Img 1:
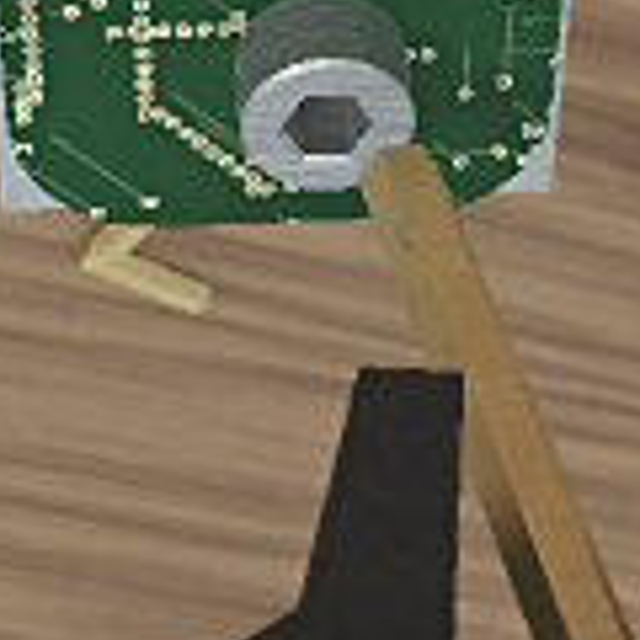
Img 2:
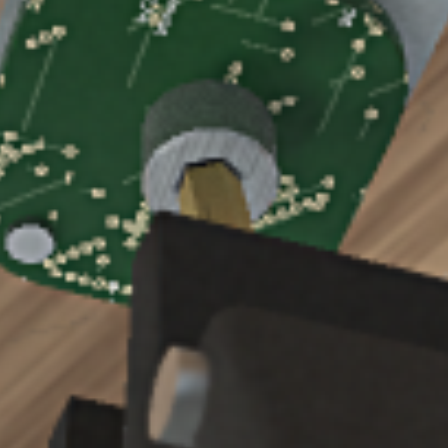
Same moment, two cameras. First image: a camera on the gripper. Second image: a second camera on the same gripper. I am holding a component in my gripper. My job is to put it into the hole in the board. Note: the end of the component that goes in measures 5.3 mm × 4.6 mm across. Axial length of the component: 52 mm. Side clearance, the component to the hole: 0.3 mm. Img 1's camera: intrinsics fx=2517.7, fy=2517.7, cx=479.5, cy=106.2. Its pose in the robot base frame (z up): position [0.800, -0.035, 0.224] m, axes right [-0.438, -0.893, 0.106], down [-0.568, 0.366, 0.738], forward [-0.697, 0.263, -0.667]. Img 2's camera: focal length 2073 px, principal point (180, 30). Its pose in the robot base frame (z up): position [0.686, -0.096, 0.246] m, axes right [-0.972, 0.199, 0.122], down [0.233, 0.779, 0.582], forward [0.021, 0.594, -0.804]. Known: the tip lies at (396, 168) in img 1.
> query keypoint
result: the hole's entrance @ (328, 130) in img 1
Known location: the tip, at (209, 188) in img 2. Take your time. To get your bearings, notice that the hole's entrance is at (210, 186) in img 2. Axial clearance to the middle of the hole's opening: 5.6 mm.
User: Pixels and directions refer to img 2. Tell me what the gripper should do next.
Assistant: Tilt the component's rear end 5° to the left and 9° away from the viewer, pivoting on its tip. Shift the component 4.2 mm away from the viewer. Then push it straight in.

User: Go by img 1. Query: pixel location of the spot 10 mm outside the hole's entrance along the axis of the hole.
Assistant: (338, 237)

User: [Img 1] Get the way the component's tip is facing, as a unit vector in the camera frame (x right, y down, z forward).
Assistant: [-0.29, -0.66, 0.69]

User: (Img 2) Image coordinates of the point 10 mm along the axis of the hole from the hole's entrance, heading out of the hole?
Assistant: (214, 264)

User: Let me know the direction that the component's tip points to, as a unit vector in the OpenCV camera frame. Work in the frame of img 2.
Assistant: [-0.10, -0.41, 0.91]

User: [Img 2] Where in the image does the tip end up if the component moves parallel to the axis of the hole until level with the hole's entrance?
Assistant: (207, 146)

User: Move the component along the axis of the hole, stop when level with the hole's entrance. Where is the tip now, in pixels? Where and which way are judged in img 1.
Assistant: (388, 109)
